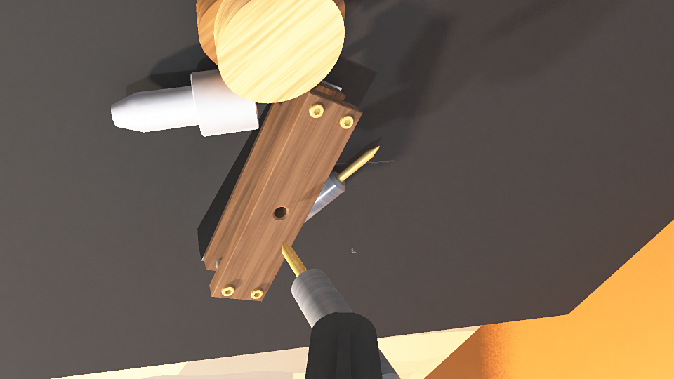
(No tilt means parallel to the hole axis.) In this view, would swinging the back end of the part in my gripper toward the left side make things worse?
No
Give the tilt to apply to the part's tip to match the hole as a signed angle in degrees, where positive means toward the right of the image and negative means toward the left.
+6°
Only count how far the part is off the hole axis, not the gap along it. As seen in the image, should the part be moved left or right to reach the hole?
Right
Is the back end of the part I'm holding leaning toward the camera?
Yes.
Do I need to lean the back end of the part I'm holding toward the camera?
No.
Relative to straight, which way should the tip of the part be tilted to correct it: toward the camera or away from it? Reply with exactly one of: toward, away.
toward
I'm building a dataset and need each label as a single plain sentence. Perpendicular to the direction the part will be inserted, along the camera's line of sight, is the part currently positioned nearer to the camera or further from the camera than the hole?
It is positioned nearer to the camera.
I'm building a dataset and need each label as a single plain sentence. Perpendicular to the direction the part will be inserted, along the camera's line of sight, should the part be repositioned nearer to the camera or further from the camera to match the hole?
It should be repositioned further from the camera.
